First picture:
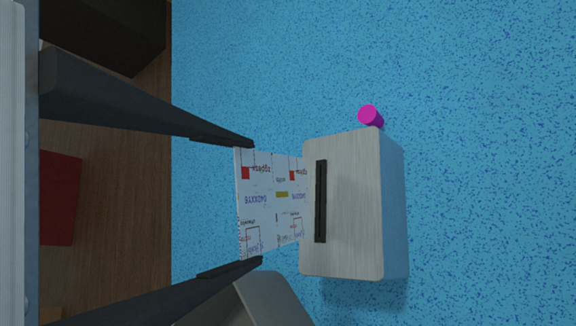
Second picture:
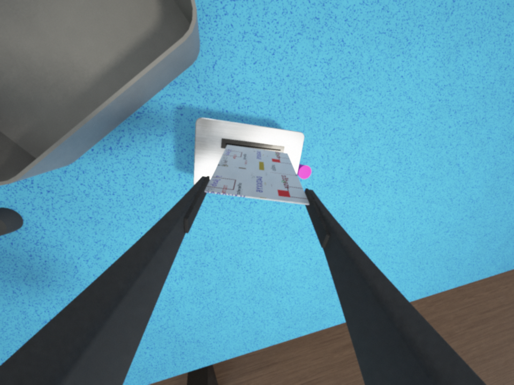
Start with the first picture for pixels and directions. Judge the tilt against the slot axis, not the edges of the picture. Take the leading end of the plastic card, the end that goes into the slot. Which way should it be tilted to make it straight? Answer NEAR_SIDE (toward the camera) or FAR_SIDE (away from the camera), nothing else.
NEAR_SIDE
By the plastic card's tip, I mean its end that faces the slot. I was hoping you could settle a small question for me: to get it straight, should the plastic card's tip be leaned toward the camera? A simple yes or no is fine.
Yes
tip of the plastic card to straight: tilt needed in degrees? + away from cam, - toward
-14°
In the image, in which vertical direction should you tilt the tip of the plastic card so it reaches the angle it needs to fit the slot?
Down
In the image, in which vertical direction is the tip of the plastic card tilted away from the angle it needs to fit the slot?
Up
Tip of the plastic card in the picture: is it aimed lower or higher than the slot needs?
higher
